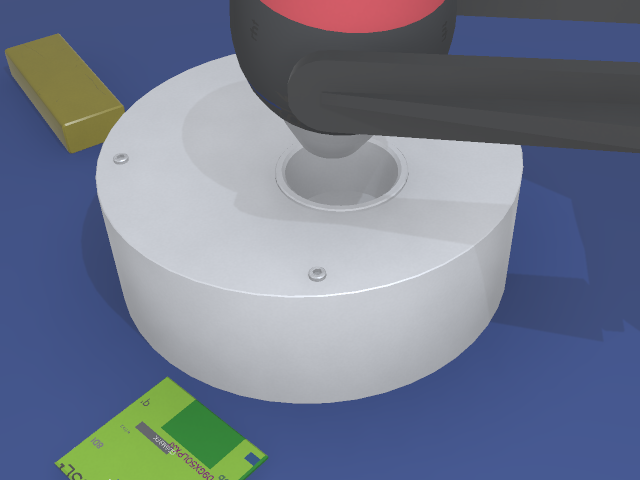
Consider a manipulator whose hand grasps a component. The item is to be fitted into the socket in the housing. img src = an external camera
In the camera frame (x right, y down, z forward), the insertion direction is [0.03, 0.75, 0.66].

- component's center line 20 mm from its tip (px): (335, 84)
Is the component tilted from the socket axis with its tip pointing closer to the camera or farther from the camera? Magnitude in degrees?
11° farther
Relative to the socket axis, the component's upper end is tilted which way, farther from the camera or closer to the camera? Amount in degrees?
11° closer
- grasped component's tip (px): (330, 134)
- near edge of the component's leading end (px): (330, 158)
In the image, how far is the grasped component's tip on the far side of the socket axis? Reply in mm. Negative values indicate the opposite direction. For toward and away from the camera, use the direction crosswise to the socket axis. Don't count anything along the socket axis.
-0.4
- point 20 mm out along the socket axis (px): (340, 112)
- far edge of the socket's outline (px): (340, 135)
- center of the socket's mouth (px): (341, 167)
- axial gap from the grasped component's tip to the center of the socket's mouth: 12.8 mm
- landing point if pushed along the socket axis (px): (331, 168)
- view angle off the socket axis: 53°
